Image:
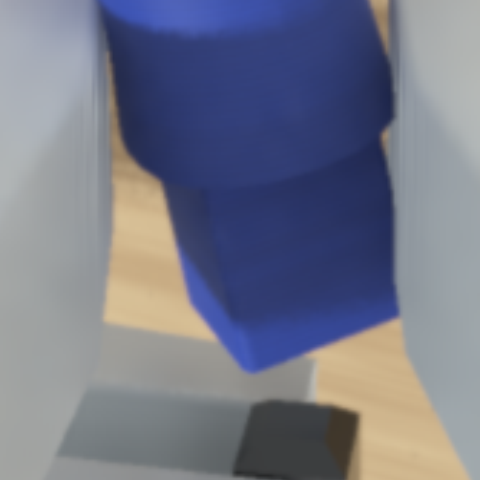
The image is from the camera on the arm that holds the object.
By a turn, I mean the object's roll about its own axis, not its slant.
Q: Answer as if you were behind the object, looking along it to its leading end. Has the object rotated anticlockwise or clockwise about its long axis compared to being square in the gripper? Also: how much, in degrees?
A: 20° anticlockwise
